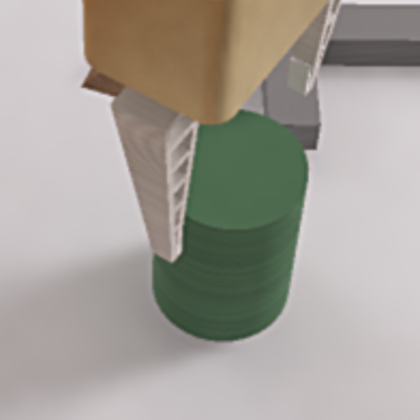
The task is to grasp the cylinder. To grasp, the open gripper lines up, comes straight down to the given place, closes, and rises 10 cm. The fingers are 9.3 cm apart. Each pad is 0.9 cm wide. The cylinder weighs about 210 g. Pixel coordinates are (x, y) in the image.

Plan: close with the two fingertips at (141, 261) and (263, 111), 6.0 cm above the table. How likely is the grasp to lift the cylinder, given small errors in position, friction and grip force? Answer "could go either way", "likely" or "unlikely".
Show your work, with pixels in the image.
Way in: clear.
The fingers overlap it by 2.3 cm from their tips.
Width at the pads: 5.6 cm
Once gripped, the pads press on it about 20° from head-on.
Weight: about 210 g
Center of mass: (226, 228), 1.3 cm horizontally from the middle of where it's gripped
The pads can hold that.
Answer: likely
